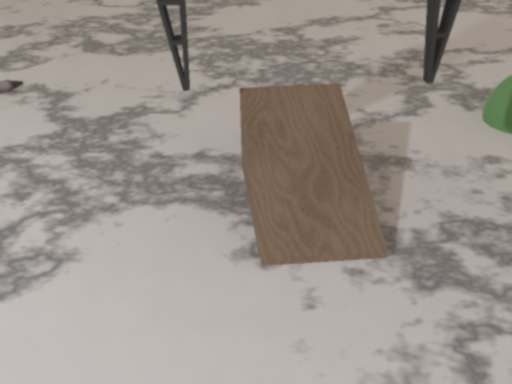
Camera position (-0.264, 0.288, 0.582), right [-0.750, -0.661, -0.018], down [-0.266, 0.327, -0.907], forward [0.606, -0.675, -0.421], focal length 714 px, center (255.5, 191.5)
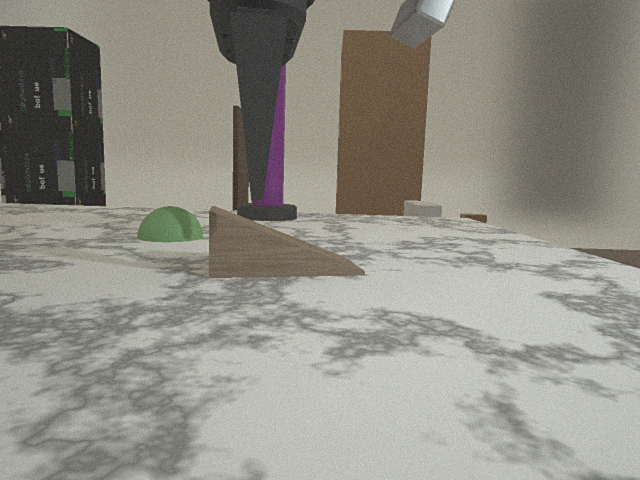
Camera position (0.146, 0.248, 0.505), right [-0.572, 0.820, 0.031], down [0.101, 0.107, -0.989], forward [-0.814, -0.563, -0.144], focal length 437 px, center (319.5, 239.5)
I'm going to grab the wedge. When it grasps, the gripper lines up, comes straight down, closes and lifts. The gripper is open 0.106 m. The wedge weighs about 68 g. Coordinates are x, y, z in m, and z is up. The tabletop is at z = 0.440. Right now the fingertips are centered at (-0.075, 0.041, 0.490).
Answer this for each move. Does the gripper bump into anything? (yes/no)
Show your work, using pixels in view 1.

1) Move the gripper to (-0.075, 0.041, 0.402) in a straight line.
Path of the gripper's tip: (307, 85) to (305, 255)
Height above the table: 0.050 m to -0.038 m
After 0.051 m, a finger hits the table at (195, 193).
Answer: yes
